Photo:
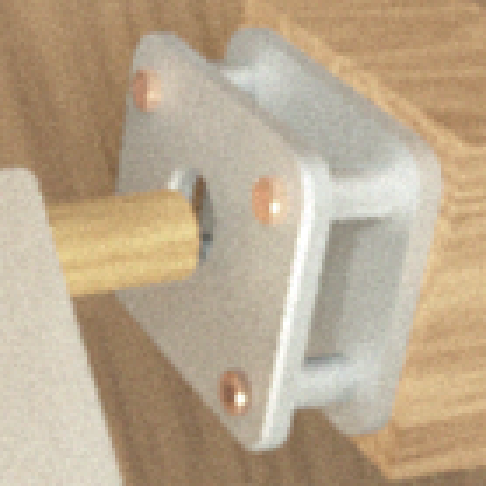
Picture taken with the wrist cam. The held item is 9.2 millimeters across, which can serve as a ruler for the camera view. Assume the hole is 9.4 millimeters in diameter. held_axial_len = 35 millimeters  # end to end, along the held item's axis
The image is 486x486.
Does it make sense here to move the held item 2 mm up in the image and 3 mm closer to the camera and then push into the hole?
No. That move goes the wrong way. Swing the held item's tail end 2° up in the image, pivoting on its tip. Move the held item 2 mm up in the image and 3 mm farther from the camera. Then slide it straight in.
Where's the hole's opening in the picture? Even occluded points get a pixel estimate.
(190, 216)
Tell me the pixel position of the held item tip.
(176, 233)
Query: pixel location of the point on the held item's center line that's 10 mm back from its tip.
(85, 247)
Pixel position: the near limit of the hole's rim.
(211, 213)
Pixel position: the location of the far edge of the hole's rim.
(169, 218)
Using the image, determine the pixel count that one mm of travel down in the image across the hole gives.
9.8
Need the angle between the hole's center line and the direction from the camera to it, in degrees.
63°
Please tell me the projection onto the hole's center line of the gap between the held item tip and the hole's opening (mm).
3 mm
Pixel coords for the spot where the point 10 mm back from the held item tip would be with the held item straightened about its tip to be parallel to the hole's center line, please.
(84, 243)
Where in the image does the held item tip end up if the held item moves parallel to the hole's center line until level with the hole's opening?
(203, 230)
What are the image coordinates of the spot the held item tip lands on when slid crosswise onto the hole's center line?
(163, 218)
